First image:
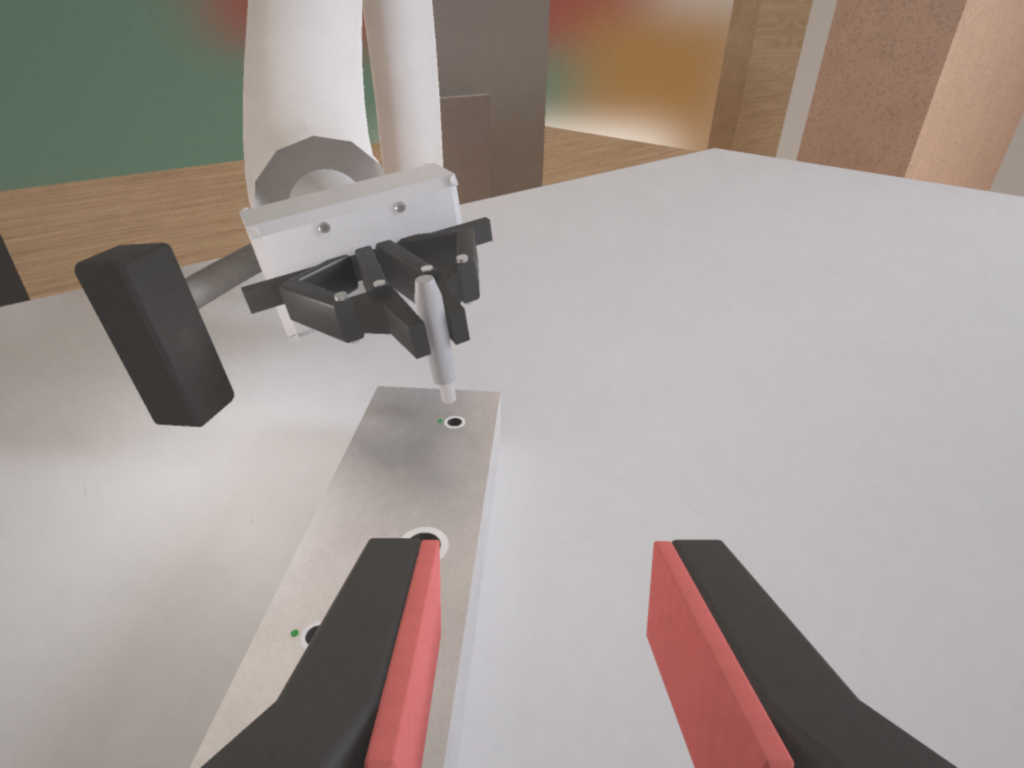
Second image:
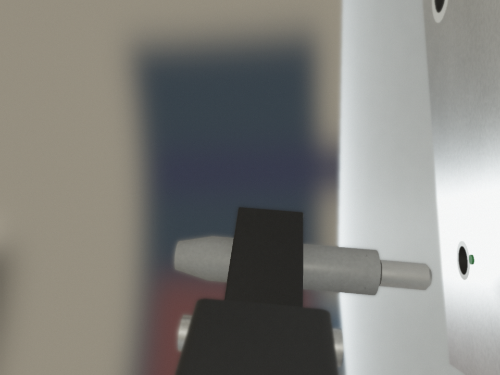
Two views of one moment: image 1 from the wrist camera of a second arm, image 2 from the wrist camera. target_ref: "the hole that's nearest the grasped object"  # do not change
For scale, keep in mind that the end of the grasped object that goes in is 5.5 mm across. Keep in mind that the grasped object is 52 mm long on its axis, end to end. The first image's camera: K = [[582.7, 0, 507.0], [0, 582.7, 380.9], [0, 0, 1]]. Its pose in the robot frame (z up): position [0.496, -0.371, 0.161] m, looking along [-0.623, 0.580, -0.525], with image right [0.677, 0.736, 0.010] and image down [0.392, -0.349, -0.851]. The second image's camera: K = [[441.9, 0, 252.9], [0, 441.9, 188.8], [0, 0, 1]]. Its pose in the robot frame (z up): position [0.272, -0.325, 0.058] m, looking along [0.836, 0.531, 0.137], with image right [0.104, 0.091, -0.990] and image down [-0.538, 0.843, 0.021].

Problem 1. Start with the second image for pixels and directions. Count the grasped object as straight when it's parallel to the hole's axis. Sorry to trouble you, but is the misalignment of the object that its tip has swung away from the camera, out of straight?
Yes
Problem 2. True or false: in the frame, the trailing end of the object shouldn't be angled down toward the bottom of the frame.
False
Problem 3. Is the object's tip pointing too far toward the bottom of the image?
Yes
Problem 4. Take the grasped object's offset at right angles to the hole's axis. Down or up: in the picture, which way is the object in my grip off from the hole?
down
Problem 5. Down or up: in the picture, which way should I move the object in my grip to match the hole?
up
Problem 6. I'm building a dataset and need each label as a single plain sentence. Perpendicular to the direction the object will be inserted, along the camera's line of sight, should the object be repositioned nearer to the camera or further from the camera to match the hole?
It should be repositioned further from the camera.
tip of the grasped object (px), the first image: (449, 400)
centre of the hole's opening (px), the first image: (454, 422)
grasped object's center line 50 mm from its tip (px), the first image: (425, 285)
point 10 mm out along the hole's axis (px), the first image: (453, 400)
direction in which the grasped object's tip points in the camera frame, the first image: [0.11, 0.81, 0.58]
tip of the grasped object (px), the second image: (428, 277)
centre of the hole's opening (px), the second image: (463, 260)
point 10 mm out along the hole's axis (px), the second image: (413, 260)
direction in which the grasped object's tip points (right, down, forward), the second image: [1.00, 0.08, -0.04]
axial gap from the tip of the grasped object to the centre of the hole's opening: 0.008 m
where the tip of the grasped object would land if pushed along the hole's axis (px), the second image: (468, 277)
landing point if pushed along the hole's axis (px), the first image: (450, 416)
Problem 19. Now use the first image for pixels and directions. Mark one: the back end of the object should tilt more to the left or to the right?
right
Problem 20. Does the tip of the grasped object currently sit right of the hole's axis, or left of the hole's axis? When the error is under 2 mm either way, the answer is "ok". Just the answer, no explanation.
ok
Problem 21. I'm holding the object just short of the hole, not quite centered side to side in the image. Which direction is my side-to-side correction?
Rightward.
